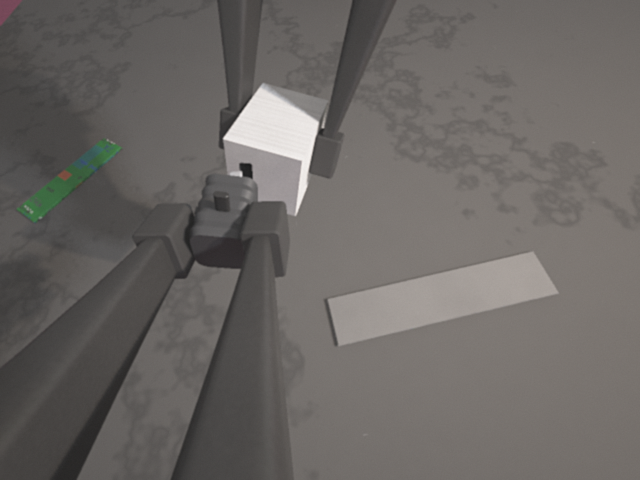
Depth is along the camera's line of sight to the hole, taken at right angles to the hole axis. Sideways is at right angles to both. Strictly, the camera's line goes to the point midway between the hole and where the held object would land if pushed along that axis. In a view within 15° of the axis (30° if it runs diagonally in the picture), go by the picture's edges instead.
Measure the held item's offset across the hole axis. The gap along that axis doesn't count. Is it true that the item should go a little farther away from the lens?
Yes

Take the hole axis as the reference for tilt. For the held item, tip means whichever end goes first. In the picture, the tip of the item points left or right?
left

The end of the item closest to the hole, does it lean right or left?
It leans left.

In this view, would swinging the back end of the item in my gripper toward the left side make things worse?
No

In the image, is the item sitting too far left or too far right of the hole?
Left

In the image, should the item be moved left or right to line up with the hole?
Right
